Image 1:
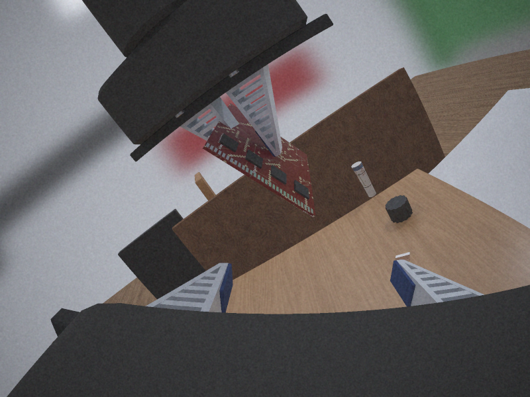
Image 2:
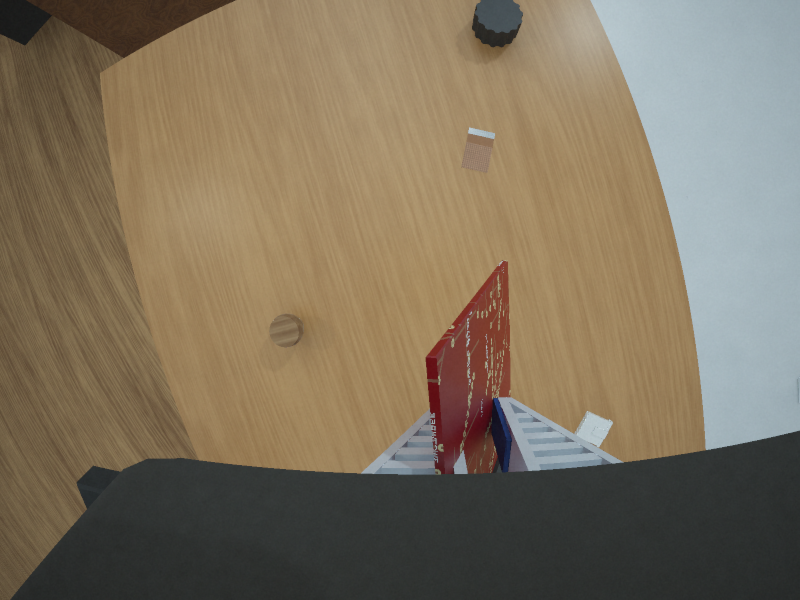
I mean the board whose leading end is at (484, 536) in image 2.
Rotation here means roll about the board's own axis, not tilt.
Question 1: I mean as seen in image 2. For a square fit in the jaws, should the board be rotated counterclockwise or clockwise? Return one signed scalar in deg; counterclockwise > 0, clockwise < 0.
20.2
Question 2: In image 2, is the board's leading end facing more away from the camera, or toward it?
Away
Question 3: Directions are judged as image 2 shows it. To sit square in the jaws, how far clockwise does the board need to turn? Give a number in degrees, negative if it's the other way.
-20.2
